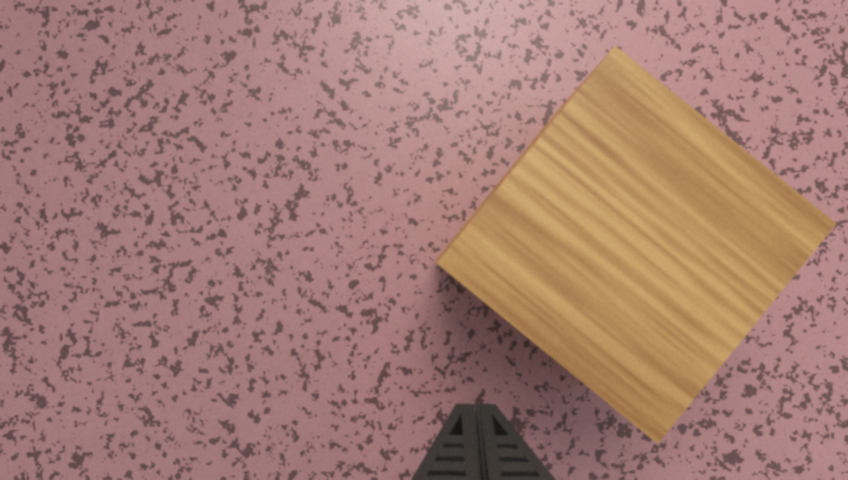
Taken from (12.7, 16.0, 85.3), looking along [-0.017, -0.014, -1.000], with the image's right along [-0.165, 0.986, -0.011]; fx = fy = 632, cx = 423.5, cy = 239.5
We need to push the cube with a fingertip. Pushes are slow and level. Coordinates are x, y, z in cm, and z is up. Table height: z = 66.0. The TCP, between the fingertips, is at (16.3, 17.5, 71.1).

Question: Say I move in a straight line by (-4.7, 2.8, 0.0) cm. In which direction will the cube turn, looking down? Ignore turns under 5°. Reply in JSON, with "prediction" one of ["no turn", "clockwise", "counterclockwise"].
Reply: {"prediction": "no turn"}

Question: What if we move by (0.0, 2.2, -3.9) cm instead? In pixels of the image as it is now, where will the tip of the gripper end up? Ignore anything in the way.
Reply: (541, 398)

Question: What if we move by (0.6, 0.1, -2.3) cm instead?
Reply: (470, 420)
